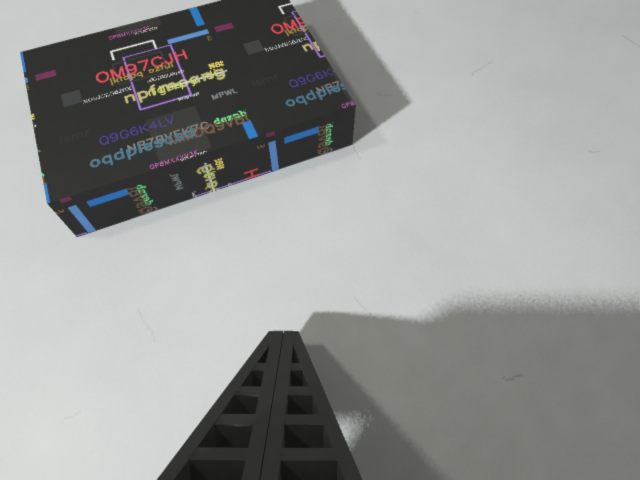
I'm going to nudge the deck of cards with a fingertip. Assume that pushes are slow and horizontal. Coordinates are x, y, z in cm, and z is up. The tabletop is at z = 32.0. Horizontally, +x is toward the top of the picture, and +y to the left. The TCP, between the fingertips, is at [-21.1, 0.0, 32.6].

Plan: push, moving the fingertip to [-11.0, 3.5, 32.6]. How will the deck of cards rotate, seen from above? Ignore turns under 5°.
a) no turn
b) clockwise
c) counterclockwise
c
